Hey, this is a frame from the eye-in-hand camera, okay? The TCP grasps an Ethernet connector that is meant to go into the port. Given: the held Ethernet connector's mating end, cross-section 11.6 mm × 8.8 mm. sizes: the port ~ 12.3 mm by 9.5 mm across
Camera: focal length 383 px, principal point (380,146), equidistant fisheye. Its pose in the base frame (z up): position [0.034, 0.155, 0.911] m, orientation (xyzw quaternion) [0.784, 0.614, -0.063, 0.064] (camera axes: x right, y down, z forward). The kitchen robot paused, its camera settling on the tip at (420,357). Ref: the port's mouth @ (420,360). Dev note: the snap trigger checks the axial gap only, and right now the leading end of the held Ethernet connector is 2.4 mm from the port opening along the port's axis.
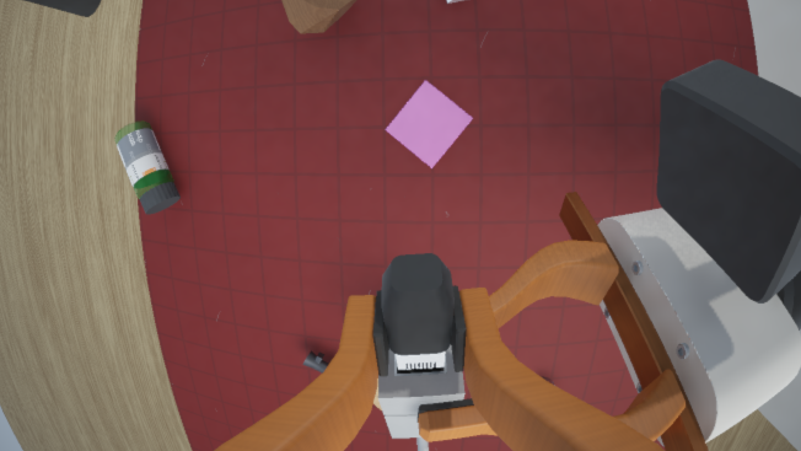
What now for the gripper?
It's lined up and straight, so guide it straight in.
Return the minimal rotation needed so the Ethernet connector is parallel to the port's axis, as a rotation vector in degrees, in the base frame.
[0, 0, 0]
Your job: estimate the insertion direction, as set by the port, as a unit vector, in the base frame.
[0.82, -0.20, -0.53]
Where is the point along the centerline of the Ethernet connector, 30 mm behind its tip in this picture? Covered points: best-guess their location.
(417,295)
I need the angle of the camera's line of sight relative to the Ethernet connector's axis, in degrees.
24.9 degrees
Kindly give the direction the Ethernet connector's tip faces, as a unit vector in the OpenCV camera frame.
[0.10, 0.83, 0.55]
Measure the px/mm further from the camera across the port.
3.3
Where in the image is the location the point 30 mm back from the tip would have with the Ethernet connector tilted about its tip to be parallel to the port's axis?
(417,295)
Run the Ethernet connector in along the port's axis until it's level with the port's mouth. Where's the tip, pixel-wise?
(420,361)
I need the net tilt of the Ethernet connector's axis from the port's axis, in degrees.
0.1 degrees
